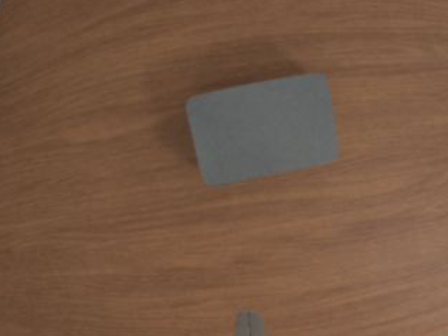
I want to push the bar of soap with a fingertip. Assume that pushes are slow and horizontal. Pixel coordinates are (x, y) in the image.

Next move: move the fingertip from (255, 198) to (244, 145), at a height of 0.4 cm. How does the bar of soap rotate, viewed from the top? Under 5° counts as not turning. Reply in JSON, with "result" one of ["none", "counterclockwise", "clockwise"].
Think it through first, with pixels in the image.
In the image, it goes mostly up.
The center of mass is at (263, 127).
The push's line passes left of the center of mass.
Pushing up, left of the center of mass, turns it clockwise.
Answer: {"result": "clockwise"}
